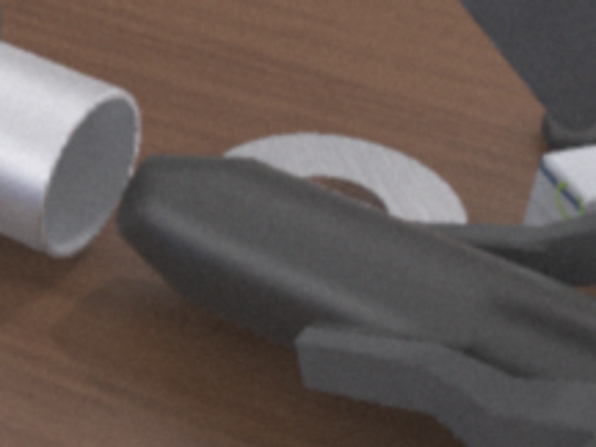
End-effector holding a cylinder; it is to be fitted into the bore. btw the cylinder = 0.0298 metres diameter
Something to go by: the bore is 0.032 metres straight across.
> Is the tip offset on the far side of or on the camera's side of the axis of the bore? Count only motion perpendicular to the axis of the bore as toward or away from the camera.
Far side
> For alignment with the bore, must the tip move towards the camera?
Yes
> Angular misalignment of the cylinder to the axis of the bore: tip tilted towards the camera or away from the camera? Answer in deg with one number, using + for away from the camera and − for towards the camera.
0
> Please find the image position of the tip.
(141, 196)
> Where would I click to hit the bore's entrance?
(92, 176)
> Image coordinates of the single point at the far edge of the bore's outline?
(123, 189)
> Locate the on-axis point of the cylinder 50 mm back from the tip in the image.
(375, 297)
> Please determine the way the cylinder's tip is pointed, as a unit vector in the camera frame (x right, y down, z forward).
[-0.79, -0.41, 0.46]
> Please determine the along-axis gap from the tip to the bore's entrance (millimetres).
9 mm
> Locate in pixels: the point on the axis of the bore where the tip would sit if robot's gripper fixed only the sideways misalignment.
(132, 193)
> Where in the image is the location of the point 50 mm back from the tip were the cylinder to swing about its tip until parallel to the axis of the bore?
(375, 297)
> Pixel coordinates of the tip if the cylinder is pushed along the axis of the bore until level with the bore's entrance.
(102, 179)
